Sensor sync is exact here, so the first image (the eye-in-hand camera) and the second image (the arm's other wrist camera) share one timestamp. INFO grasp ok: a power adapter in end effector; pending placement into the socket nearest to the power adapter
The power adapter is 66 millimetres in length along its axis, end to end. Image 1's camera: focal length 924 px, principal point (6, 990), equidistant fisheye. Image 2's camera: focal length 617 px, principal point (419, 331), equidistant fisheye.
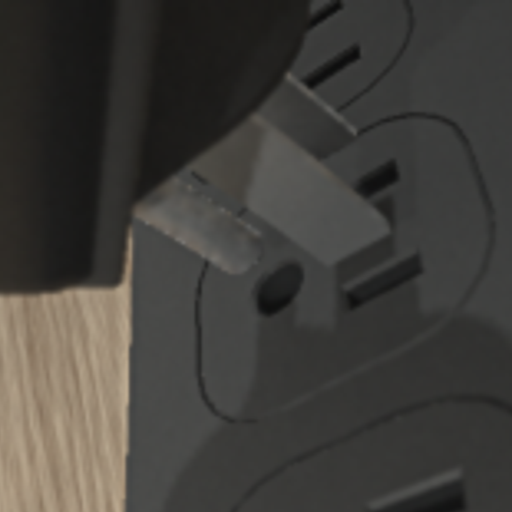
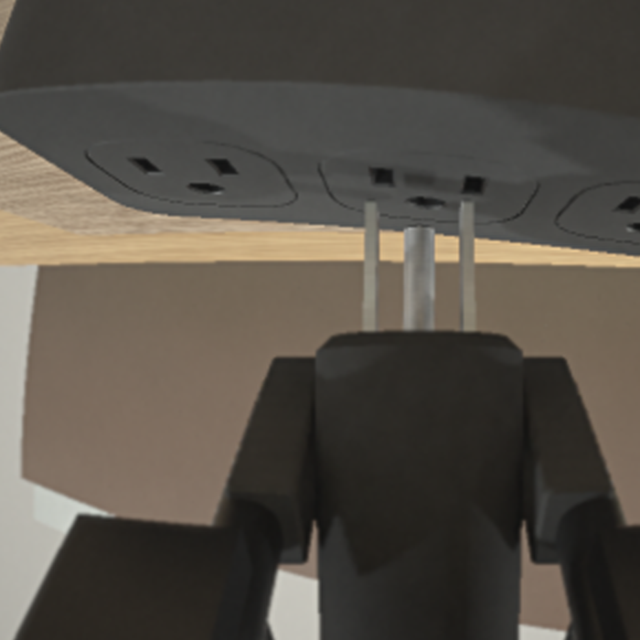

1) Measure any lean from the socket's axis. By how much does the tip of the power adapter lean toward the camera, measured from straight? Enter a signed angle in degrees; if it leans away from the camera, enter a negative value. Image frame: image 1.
-5°
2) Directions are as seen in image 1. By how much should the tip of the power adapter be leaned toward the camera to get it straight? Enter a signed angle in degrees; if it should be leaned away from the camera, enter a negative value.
5°
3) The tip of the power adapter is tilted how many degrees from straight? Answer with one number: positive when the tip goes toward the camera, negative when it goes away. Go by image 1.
-5°
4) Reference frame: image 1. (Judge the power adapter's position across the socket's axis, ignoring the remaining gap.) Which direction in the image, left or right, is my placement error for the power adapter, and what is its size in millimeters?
Right, 1.0 mm
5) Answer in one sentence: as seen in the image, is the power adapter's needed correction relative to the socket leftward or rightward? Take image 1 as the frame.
Its needed correction is leftward.
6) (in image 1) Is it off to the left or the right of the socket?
right
